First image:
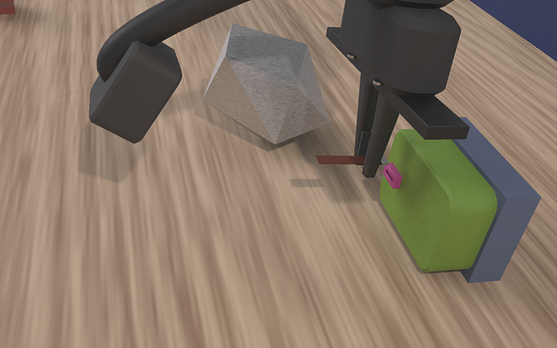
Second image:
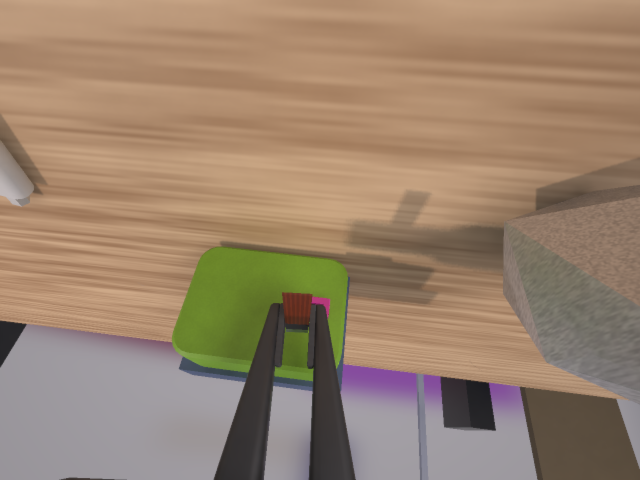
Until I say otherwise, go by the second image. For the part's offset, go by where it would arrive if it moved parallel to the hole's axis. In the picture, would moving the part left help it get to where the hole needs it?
No
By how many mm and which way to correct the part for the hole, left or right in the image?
6.3 mm right
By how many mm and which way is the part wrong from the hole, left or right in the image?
6.3 mm left
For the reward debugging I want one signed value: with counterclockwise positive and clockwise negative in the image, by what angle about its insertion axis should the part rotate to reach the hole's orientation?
-4.9°
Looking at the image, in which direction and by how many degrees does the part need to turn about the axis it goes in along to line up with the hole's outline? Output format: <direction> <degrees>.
clockwise 4.9
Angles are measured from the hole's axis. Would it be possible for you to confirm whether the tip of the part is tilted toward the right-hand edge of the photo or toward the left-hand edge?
It is tilted toward the left-hand edge.
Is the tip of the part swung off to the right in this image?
No.
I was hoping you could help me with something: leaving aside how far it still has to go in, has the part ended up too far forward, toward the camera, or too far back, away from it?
forward
